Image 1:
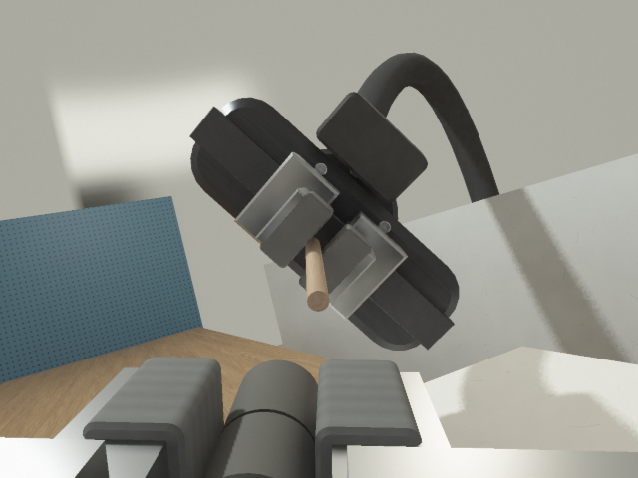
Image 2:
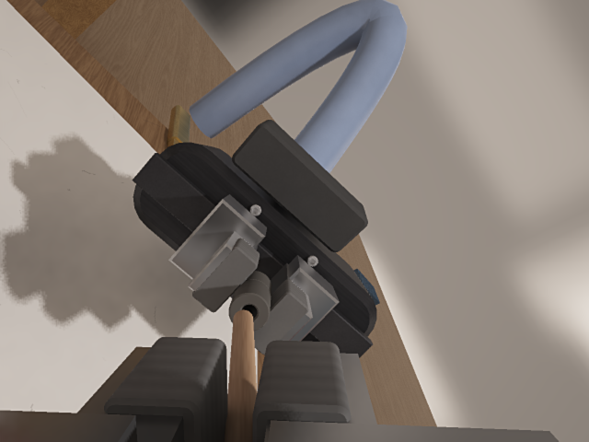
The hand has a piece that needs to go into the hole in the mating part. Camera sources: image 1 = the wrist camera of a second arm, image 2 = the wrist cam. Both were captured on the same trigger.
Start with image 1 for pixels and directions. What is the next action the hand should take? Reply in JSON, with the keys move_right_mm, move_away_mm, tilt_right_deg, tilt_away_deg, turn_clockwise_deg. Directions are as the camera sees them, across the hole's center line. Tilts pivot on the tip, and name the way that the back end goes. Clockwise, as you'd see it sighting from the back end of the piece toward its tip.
{"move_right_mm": -4.1, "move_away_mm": 7.6, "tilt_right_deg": 4, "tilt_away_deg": 3, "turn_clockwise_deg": 0}

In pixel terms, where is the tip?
x=318, y=301

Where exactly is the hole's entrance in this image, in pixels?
x=279, y=396

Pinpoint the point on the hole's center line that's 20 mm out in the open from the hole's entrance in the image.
x=291, y=341

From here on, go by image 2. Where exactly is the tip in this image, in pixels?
x=243, y=319

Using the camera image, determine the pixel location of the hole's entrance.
x=249, y=312

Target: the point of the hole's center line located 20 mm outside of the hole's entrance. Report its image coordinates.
x=242, y=344

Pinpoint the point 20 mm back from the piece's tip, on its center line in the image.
x=242, y=363

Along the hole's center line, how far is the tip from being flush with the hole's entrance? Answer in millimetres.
25 mm

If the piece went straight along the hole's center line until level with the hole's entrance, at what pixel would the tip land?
x=251, y=285

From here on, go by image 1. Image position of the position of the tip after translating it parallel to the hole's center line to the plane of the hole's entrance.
x=313, y=355
